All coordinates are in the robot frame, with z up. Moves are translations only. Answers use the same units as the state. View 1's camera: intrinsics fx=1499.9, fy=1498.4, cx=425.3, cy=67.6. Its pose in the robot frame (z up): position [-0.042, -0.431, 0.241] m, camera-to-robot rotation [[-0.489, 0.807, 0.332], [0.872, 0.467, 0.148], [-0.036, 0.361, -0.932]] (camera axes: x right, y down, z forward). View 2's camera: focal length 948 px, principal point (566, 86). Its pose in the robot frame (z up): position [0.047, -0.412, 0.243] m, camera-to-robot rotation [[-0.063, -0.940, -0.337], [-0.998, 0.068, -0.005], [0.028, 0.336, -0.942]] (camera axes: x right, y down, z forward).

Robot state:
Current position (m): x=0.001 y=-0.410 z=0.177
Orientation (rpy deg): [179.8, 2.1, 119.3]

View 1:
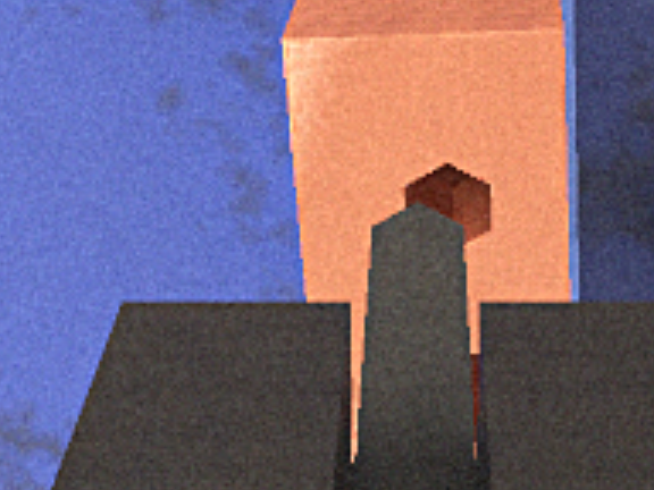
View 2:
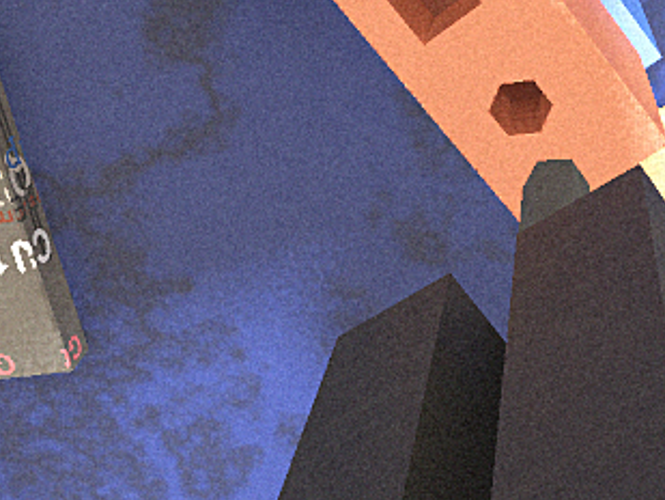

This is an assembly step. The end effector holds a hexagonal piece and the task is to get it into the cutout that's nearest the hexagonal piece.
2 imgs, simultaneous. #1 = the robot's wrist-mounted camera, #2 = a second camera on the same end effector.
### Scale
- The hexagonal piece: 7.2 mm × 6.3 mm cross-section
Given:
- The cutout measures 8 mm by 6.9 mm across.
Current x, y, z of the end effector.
x=0.001 y=-0.410 z=0.177
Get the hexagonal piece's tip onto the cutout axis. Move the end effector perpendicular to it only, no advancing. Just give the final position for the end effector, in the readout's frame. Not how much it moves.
x=0.004 y=-0.406 z=0.177
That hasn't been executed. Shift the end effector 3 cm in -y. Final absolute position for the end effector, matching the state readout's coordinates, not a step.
x=0.001 y=-0.440 z=0.177
